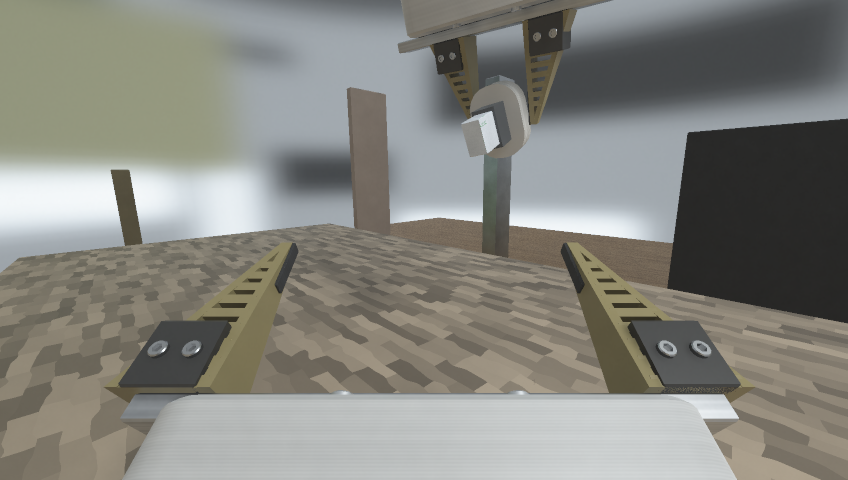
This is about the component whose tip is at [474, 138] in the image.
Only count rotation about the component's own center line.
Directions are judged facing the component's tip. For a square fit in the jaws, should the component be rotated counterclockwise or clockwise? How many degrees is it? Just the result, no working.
8° clockwise

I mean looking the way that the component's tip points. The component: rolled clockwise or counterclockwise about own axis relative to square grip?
Clockwise

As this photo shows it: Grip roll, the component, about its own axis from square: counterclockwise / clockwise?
Counterclockwise

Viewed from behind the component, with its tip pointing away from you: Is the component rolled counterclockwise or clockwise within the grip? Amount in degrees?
8° clockwise
